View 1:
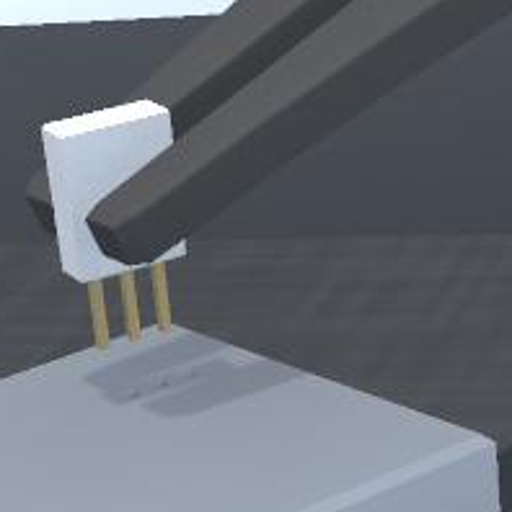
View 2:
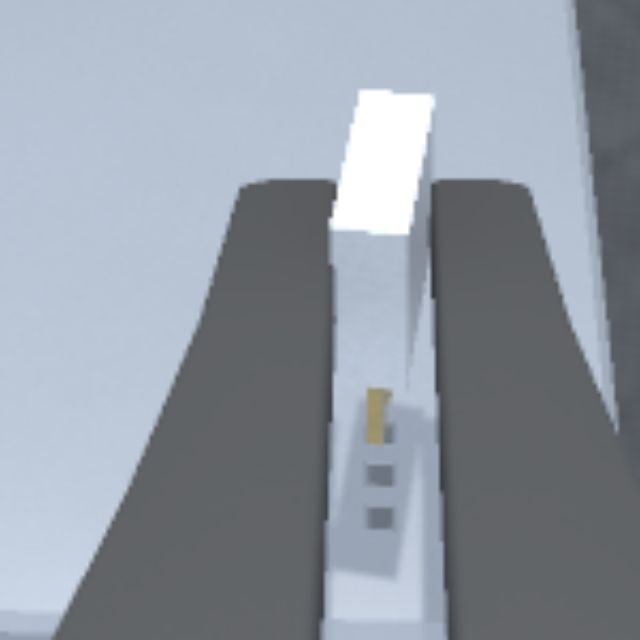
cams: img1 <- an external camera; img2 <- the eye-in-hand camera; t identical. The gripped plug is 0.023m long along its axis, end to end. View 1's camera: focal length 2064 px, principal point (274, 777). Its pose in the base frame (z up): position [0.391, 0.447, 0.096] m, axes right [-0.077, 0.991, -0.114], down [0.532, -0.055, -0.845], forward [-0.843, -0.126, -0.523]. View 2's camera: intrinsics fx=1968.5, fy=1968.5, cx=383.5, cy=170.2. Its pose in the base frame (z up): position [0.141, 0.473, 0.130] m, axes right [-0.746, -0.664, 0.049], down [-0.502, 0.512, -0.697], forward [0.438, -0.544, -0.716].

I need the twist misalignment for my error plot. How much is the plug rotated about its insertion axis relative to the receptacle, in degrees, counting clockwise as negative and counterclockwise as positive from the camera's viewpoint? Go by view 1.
-8°

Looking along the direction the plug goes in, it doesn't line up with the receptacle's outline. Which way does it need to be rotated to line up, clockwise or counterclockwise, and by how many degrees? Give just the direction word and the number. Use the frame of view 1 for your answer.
counterclockwise 8

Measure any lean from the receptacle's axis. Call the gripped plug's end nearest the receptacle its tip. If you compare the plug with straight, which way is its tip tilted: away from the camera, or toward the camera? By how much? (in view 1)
Away from the camera, 3 degrees

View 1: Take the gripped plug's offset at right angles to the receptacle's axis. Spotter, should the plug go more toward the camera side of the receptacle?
No

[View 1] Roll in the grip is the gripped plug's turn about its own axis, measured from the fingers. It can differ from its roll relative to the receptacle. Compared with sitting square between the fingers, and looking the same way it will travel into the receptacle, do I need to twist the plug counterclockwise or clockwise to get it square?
counterclockwise

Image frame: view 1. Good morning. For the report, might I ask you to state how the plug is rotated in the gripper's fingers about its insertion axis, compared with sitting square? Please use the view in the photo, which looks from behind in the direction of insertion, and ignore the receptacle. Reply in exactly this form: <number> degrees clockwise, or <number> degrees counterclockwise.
8 degrees clockwise
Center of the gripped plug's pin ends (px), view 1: (134, 339)
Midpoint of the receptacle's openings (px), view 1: (160, 383)
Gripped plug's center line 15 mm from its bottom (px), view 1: (115, 194)
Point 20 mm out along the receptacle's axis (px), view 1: (131, 193)
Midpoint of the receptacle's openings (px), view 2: (380, 473)
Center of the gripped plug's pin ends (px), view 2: (383, 396)
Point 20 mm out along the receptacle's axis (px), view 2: (396, 280)
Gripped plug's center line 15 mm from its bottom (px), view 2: (383, 244)
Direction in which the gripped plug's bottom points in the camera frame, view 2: [0.00, 0.70, 0.71]
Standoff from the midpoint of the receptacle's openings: 0.56 cm
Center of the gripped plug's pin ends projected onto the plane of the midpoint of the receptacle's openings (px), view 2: (379, 446)
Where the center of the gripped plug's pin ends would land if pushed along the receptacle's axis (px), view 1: (142, 390)
